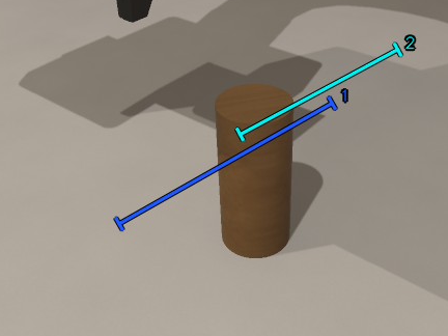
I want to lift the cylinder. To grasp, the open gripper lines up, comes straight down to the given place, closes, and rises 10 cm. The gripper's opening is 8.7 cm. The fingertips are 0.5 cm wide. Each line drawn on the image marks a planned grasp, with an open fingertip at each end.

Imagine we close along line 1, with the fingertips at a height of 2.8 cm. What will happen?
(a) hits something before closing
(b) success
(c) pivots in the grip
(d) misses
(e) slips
b
